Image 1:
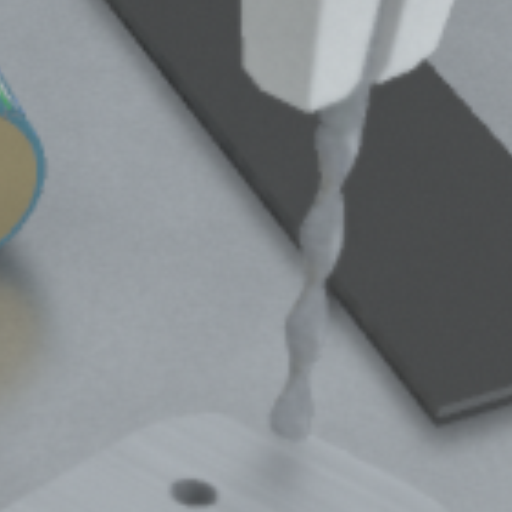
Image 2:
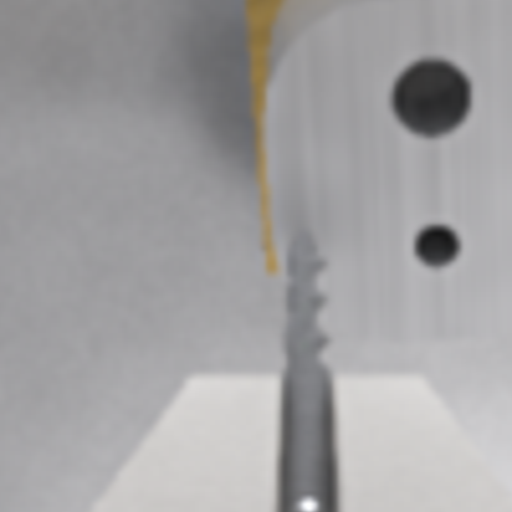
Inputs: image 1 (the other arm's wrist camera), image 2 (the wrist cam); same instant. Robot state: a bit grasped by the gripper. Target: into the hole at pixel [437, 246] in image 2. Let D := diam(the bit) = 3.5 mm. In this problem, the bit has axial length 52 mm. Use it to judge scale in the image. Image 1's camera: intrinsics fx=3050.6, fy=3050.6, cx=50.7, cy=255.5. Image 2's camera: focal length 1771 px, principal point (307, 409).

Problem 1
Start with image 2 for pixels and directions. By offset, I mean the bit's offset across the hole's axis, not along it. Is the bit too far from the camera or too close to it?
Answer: Too close to the camera, by 2 mm.
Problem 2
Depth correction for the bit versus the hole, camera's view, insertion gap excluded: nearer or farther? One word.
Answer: farther
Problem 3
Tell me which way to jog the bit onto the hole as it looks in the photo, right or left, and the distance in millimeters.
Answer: Right, 11 millimeters
